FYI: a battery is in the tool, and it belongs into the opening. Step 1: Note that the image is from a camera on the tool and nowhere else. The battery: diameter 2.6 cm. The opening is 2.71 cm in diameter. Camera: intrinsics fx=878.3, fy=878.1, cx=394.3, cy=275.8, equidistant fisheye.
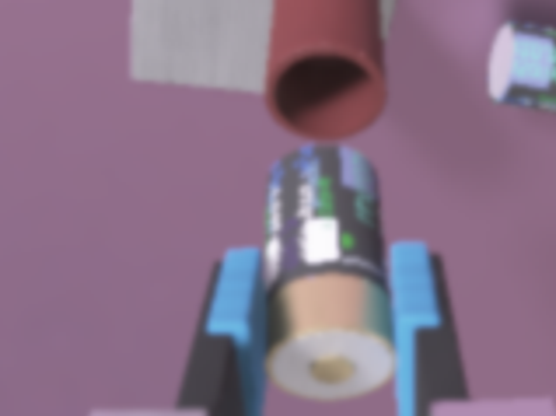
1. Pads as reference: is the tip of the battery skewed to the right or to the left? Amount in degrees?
Left, 2°
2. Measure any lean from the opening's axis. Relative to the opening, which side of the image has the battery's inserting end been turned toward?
Left
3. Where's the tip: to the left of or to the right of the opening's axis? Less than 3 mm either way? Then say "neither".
neither
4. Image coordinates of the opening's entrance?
(325, 95)
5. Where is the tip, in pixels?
(322, 184)
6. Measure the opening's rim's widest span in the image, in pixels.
105 px
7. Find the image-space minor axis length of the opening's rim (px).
82 px
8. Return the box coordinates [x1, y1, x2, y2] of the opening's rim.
[273, 53, 377, 135]
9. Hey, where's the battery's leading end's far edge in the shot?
(322, 223)
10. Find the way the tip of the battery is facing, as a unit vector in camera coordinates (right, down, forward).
[-0.09, -0.77, 0.63]
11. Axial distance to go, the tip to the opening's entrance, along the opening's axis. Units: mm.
33.4 mm
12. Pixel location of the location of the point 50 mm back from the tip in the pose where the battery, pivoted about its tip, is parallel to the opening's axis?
(321, 364)
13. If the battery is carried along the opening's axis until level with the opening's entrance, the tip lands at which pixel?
(324, 95)
